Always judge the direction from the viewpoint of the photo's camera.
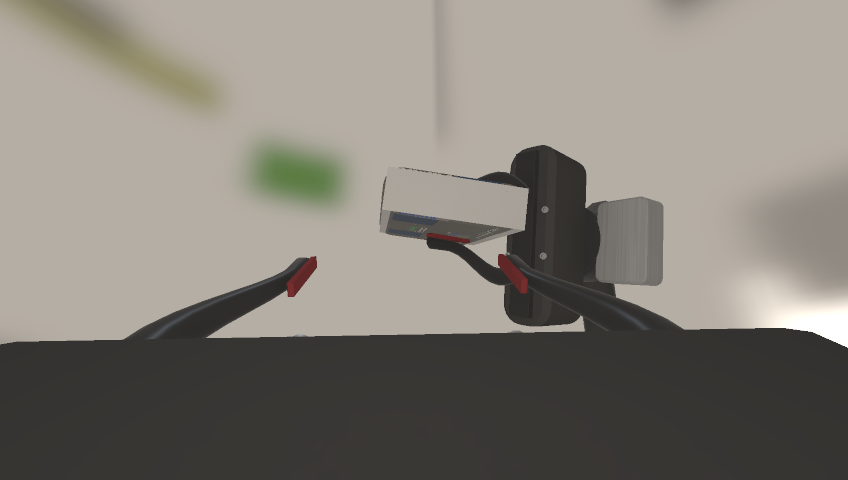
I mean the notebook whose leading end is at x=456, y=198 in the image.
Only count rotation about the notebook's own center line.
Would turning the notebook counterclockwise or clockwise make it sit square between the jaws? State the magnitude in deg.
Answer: 3° counterclockwise
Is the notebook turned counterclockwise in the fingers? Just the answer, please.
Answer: no
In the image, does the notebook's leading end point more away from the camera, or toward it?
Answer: toward
